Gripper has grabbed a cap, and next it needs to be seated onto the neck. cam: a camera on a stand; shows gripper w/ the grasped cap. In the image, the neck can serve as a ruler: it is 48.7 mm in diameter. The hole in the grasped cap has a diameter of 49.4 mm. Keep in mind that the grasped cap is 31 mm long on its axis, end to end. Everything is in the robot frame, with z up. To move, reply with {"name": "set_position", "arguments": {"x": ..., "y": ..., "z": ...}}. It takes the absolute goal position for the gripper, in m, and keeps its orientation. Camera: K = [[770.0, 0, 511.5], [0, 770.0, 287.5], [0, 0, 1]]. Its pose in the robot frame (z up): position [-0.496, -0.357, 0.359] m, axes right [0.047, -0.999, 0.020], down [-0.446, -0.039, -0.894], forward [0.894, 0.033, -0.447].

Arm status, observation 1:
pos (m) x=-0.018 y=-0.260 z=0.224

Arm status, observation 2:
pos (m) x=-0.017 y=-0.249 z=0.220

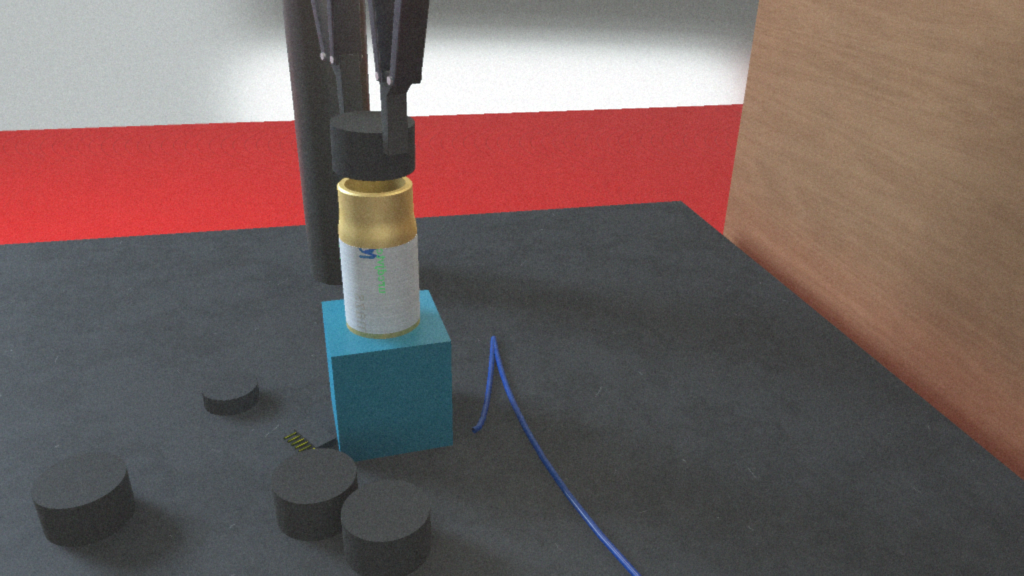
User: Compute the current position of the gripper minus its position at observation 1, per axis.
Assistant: x=0.001 y=0.011 z=-0.004
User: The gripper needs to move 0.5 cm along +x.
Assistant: {"name": "set_position", "arguments": {"x": -0.012, "y": -0.249, "z": 0.220}}
